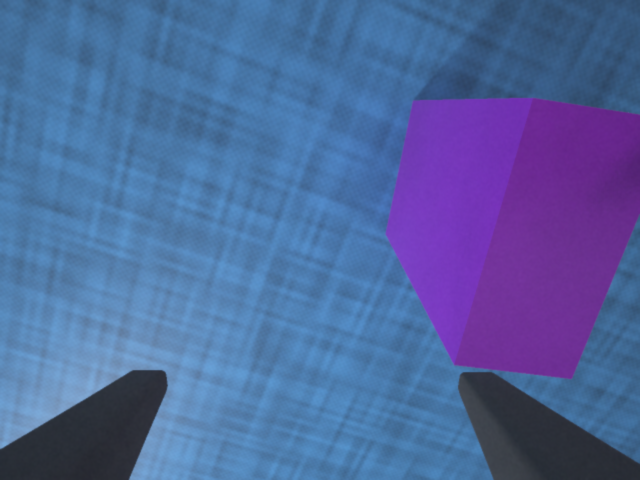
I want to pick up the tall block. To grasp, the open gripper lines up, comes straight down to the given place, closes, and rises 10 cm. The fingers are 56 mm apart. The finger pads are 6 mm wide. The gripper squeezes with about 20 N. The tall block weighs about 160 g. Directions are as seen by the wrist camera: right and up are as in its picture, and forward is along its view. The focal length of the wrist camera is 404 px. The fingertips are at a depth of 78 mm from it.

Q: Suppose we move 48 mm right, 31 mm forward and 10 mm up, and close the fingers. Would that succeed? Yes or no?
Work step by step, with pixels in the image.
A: Open fingertips: (390, 301) and (598, 302)
Their height above the table: 84 mm
Way in: clear.
The fingers overlap it by 16 mm from their tips.
Width at the pads: 29 mm
Once gripped, the pads press on it about 5° from head-on.
Weight: about 160 g
Center of mass: (470, 201), 20 mm horizontally from the middle of where it's gripped
The pads can hold that.
Answer: Yes
